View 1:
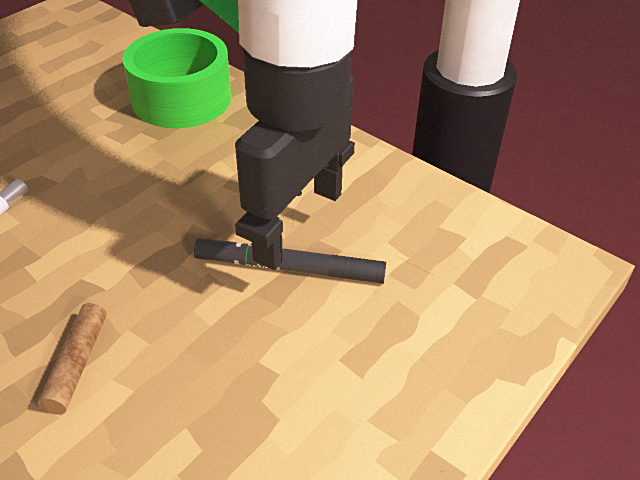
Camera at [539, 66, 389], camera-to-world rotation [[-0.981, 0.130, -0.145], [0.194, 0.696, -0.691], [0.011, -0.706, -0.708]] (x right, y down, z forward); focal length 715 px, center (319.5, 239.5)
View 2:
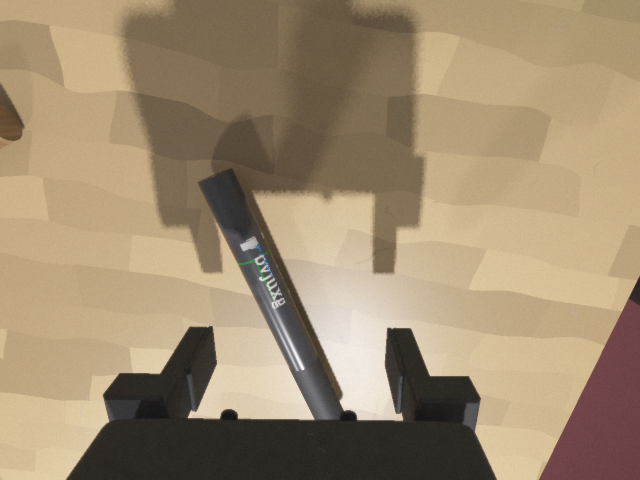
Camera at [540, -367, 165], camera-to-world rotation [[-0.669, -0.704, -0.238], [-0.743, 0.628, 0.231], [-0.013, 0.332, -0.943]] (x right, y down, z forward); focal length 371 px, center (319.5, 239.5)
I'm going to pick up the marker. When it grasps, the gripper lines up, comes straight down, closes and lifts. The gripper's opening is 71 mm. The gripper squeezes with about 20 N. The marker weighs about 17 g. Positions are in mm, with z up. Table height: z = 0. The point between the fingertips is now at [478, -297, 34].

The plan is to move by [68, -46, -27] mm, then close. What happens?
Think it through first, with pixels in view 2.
Open fingertips: [188, 138] and [360, 138]
Their height above the table: 7 mm
Way in: clear.
Between the pads: nothing. They close 3 mm to the side of it.
Answer: The fingers miss it, and close on air.

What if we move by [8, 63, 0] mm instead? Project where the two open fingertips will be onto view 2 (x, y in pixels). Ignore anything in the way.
[108, 411] and [264, 413]
